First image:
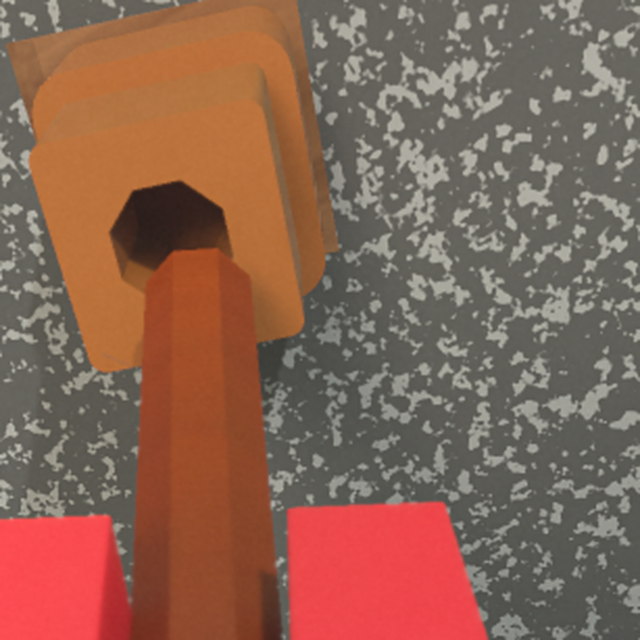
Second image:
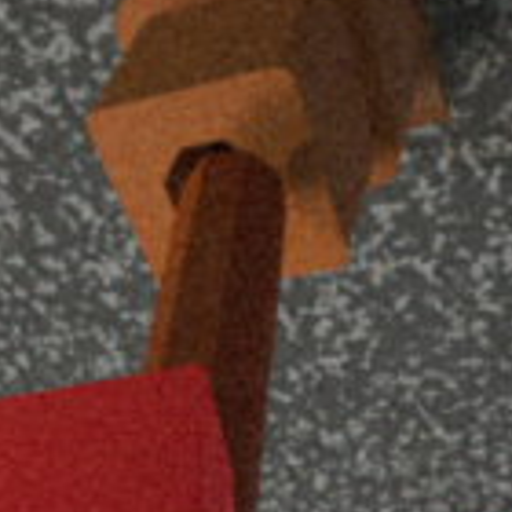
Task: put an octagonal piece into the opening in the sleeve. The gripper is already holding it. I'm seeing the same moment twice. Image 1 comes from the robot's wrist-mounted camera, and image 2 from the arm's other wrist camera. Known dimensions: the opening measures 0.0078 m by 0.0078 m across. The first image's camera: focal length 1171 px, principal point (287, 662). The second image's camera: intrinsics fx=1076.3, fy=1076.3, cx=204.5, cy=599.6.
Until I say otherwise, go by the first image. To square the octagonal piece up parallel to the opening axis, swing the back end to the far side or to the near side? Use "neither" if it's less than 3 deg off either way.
near side
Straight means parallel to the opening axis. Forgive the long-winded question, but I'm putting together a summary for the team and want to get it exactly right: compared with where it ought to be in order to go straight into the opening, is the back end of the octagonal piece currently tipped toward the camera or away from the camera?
Away
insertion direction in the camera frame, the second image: [0.24, -0.79, 0.57]
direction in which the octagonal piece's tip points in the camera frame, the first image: [-0.06, -0.70, 0.71]
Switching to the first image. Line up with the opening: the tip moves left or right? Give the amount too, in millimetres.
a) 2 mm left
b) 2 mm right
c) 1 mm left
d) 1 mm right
a
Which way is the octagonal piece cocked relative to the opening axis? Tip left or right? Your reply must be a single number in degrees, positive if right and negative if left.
-5
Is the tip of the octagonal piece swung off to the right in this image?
No.
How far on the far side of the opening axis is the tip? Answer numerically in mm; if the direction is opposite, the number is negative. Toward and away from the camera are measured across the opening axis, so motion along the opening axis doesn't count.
2
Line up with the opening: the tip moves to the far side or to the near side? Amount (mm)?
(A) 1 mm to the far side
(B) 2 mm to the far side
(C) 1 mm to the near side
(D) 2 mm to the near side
D
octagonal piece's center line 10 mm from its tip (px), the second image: (221, 283)
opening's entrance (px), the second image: (219, 193)
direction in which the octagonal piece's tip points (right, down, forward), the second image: [0.10, -0.76, 0.64]
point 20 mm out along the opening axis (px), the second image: (142, 380)
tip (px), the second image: (235, 199)
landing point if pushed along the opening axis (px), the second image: (247, 167)
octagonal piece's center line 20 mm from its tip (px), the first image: (204, 479)
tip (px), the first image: (199, 299)
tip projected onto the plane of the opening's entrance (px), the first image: (202, 280)
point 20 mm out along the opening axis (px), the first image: (145, 356)
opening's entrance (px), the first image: (171, 244)
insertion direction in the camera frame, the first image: [-0.01, -0.59, 0.81]
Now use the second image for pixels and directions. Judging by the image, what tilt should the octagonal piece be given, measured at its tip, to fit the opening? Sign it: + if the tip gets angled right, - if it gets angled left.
6°
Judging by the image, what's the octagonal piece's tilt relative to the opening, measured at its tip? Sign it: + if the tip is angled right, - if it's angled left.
-6°
